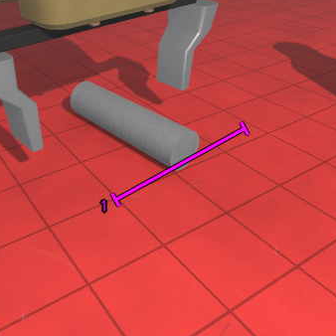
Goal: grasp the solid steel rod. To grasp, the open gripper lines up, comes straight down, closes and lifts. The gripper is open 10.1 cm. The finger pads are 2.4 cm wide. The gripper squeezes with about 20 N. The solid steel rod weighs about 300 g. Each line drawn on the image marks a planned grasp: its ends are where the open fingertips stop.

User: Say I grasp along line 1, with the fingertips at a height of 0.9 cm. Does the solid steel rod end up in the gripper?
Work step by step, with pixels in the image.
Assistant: Open fingertips: (115, 199) and (244, 128)
Way in: clear.
The fingers overlap it by 1.5 cm from their tips.
Width at the pads: 2.2 cm
Once gripped, the pads press on it head-on.
Weight: about 300 g
Center of mass: (128, 120), 4.4 cm horizontally from the middle of where it's gripped
The pads can hold that.
Answer: Yes
